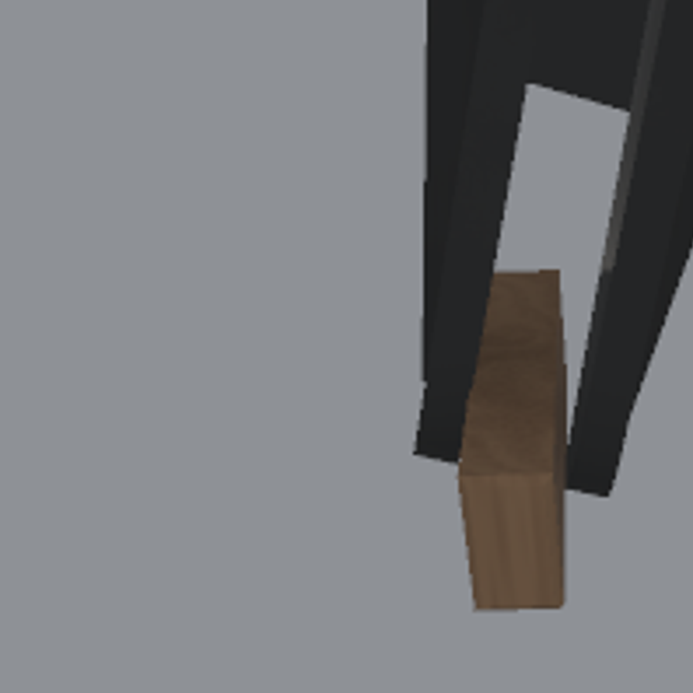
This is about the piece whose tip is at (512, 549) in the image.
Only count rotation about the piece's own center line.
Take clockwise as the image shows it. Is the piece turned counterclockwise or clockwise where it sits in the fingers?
Counterclockwise
